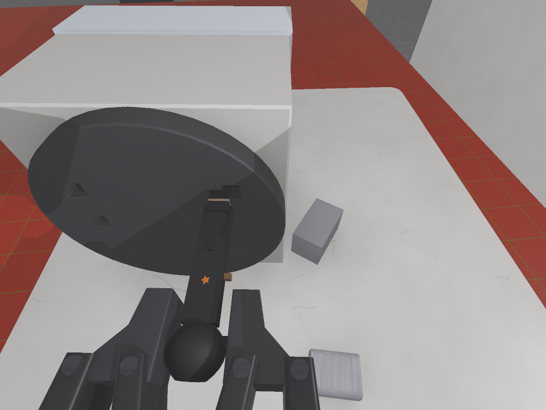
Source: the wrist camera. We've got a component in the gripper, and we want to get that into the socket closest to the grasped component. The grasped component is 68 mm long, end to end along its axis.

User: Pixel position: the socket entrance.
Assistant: (229, 192)

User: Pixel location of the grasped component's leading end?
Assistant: (222, 196)

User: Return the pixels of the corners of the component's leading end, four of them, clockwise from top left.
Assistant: (210, 189), (230, 190), (232, 201), (214, 201)

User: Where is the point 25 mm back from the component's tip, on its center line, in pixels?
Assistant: (213, 247)

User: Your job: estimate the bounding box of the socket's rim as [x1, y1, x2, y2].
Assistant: [217, 185, 241, 199]

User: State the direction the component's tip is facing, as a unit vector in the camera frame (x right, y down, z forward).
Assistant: [0.02, -0.80, 0.60]

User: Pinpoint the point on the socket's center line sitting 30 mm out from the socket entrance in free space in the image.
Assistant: (220, 253)

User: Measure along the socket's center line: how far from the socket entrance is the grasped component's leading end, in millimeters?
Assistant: 1.2 mm

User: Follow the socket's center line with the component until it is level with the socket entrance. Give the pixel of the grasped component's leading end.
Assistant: (222, 193)

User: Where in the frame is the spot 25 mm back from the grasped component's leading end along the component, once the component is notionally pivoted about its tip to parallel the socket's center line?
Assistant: (213, 245)

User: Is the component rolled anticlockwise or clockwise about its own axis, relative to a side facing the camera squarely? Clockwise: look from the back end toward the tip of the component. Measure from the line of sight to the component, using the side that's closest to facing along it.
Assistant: Anticlockwise

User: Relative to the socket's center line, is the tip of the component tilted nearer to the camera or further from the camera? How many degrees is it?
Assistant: 2.5° nearer

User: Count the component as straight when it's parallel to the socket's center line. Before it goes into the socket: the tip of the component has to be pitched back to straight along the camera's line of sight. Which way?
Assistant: Away from the lens

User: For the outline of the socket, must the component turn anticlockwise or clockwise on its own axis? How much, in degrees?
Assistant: 0.0°

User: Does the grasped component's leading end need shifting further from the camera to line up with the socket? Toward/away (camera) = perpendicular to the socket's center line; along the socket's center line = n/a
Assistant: No
